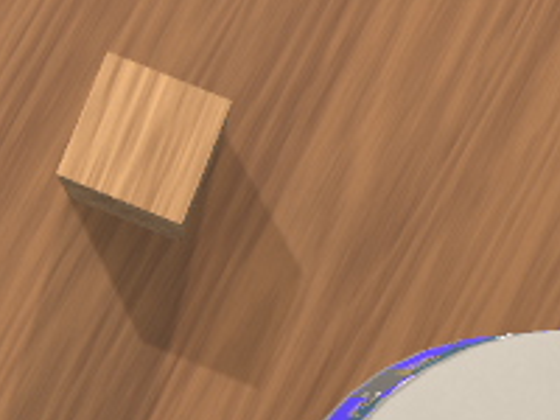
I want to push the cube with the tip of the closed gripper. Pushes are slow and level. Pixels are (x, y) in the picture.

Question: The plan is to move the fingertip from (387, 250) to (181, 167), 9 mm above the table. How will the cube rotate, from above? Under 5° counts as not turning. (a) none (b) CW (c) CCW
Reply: a
